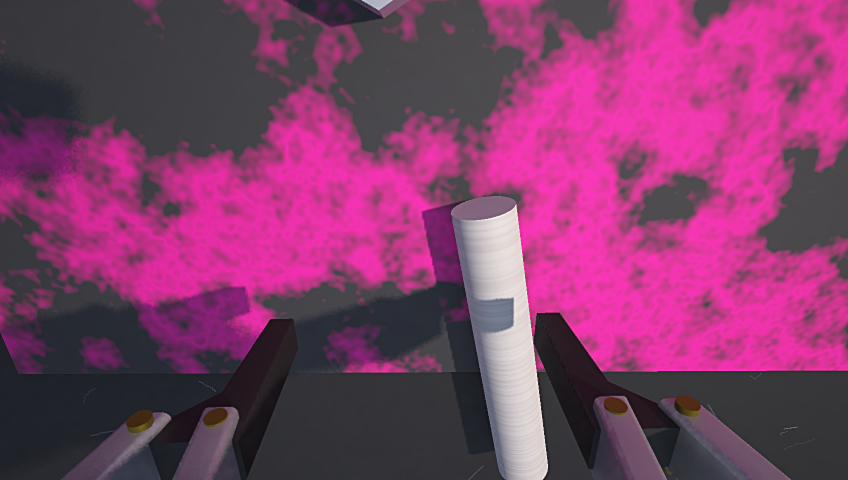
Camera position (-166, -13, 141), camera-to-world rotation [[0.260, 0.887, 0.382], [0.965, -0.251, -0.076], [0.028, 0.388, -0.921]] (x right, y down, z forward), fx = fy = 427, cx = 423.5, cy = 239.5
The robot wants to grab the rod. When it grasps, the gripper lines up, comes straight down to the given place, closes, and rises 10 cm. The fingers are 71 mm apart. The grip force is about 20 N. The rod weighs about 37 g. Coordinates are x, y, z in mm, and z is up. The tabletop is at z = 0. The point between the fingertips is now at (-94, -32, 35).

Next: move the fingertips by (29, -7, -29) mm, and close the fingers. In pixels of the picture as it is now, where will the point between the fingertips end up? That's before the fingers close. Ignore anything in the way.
(417, 352)

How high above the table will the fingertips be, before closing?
6 mm

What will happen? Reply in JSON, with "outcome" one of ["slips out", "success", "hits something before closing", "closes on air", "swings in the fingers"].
{"outcome": "hits something before closing"}
